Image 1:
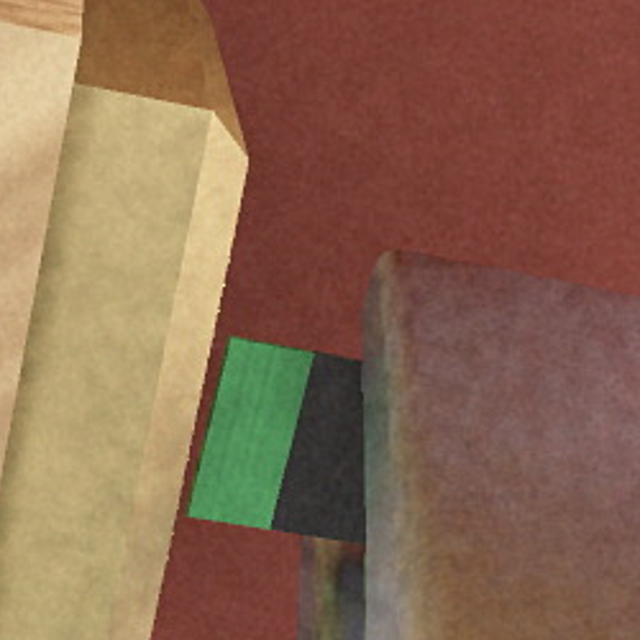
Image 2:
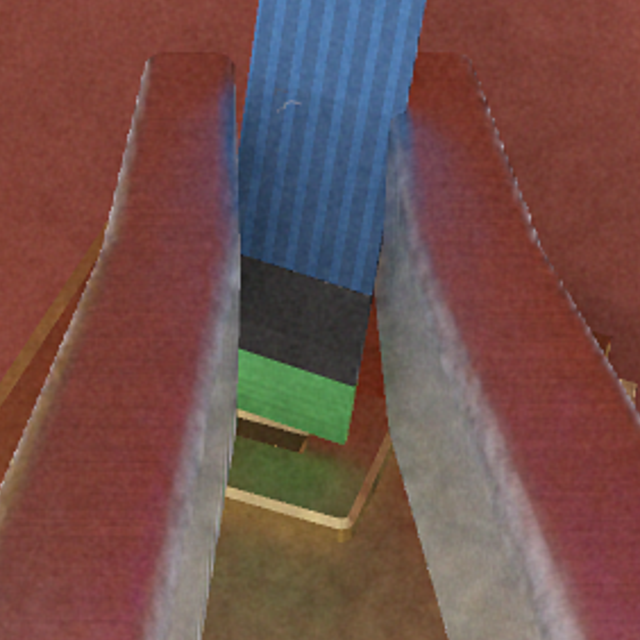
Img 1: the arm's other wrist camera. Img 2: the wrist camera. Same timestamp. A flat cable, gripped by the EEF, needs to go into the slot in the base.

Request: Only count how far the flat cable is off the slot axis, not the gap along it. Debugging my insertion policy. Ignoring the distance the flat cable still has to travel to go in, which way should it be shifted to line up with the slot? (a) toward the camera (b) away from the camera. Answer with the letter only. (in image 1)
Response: a
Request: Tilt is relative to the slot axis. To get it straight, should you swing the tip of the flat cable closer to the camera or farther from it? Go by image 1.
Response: farther
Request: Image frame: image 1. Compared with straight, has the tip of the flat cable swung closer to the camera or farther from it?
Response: closer
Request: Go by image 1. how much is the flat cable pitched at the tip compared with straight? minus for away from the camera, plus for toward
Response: +10°
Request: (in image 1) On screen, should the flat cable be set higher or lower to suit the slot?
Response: higher
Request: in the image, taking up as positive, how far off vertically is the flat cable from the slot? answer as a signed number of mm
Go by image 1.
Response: -2.8 mm
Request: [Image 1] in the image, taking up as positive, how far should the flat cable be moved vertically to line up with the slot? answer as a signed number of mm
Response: +2.8 mm
